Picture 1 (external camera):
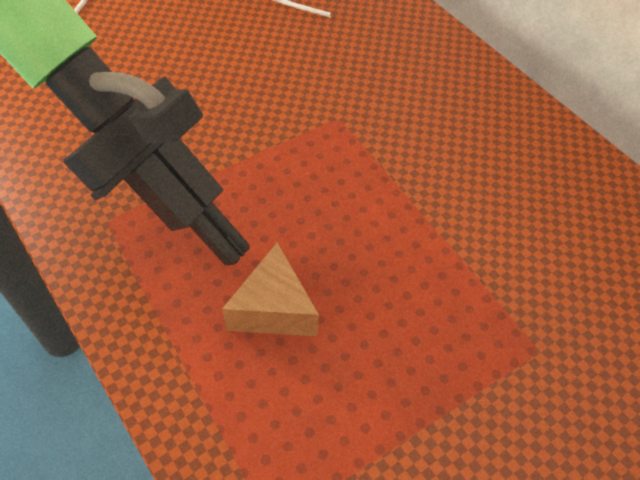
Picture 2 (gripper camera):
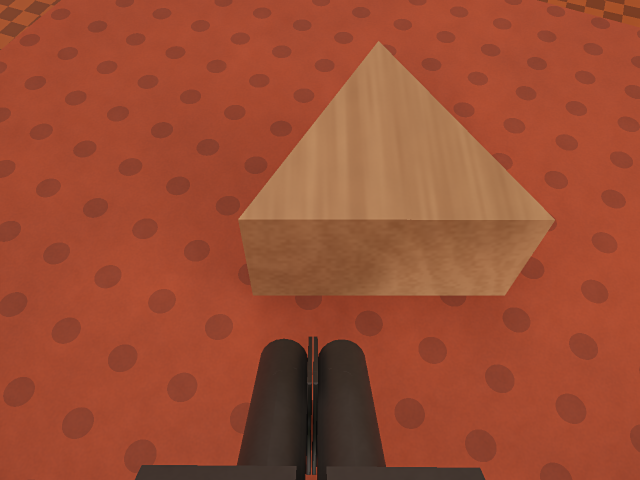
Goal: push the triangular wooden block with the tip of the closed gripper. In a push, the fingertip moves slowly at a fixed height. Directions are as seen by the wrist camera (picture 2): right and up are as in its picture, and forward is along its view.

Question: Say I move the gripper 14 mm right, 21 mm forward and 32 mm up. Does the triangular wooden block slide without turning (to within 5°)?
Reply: Yes

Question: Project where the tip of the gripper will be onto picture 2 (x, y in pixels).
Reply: (364, 244)

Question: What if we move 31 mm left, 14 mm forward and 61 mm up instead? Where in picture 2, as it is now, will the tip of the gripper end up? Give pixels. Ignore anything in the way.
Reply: (198, 137)
